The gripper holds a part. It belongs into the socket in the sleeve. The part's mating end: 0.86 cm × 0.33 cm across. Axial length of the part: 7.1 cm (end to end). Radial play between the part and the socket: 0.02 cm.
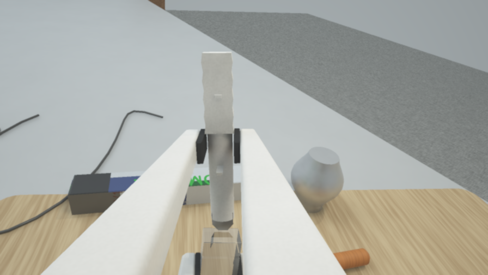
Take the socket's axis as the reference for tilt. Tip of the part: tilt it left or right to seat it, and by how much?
Left by 8°
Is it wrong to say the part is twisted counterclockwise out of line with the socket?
Yes
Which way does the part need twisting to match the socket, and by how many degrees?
Counterclockwise, 8°
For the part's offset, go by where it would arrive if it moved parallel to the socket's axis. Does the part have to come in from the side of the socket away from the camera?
No
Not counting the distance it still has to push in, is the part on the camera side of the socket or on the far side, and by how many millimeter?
On the camera side, 1.6 mm.
